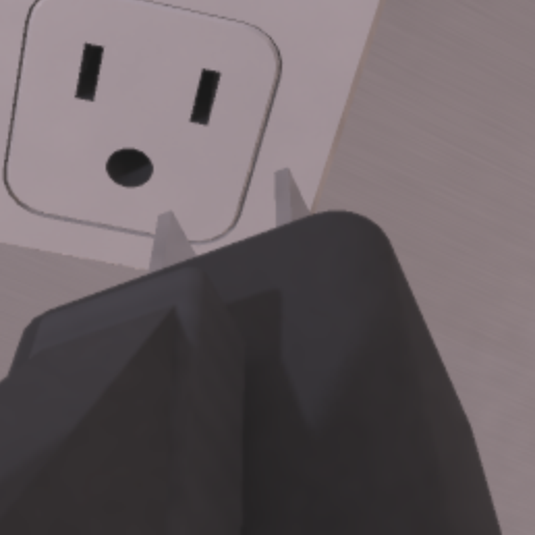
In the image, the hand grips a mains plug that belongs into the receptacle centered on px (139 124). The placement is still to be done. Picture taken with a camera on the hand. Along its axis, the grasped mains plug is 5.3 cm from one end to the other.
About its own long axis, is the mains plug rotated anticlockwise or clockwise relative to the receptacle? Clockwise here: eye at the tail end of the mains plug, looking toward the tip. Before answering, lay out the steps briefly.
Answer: Across its tip, its midline runs from (192, 274) to (318, 228)
Matched to the receptacle, that would run from (187, 238) to (320, 264)
So it's rolled about 37° anticlockwise
Answer: anticlockwise
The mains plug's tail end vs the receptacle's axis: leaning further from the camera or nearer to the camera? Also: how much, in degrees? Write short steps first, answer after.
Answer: Tip at (254, 251)
30 mm back along its center line: (254, 504)
If it were straight, that would be at (250, 518)
The difference has a component of 13.3 px nearer to the camera
At about 9.37 px/mm, that's 13.3 / 9.37 = 1.4 mm
Its tail end leans asin(1.4 / 30) = 3° that way, so its tip points further from the camera
Answer: nearer, 3°
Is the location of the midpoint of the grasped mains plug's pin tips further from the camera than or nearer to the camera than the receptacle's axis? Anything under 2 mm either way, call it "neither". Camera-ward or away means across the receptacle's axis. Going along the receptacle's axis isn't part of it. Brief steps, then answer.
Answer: Tip at (254, 251), receptacle at (139, 124)
Gap along the axis ≈ 10.9 mm
Pushed straight in, it lands at (255, 190)
Its miss has a component of 52.1 px further from the camera
Scale that way ≈ 7.47 px/mm
Offset = 52.1 / 7.47 = 7.0 mm
Answer: further
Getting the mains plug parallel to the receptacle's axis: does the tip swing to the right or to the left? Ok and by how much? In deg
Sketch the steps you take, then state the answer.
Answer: Tip at (254, 251)
30 mm back along its center line: (254, 504)
If it were straight, that would be at (250, 518)
The difference has a component of 2.2 px to the right
At about 13.66 px/mm, that's 2.2 / 13.66 = 0.2 mm
Its tail end leans asin(0.2 / 30) = 0° that way
Answer: 0°
